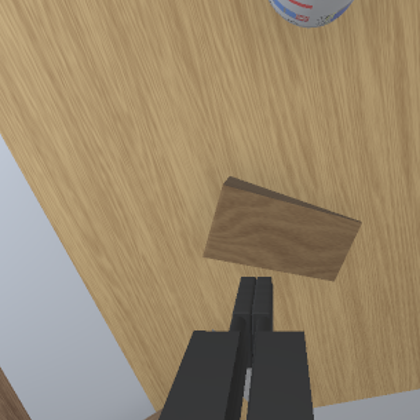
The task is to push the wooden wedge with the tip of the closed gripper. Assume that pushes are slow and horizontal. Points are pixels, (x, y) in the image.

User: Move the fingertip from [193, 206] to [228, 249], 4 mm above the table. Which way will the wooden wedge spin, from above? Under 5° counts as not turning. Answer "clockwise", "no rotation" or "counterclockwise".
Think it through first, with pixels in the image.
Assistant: In the image, it goes mostly down.
The center of mass is at [266, 229].
The push's line passes left of the center of mass.
Pushing down, left of the center of mass, turns it counterclockwise.
Answer: counterclockwise
